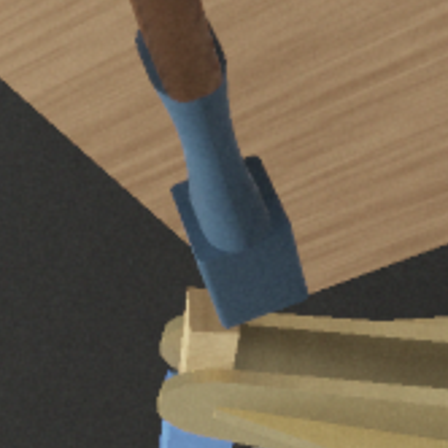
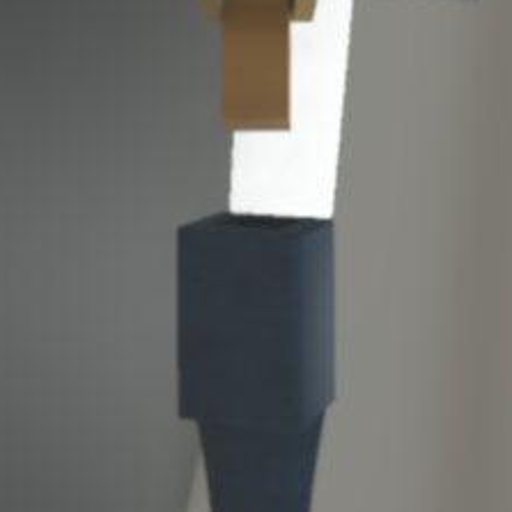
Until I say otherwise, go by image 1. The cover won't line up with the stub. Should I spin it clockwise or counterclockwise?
Spin it 16.8° clockwise.
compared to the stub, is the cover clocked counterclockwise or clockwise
counterclockwise
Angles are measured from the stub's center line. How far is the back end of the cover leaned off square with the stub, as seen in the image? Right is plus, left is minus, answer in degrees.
-13.6°
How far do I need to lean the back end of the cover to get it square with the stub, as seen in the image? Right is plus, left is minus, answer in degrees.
13.6°
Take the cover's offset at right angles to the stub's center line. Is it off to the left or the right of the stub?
right
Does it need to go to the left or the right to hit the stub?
left
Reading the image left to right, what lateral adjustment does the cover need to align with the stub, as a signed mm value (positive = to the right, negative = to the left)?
-4.2 mm
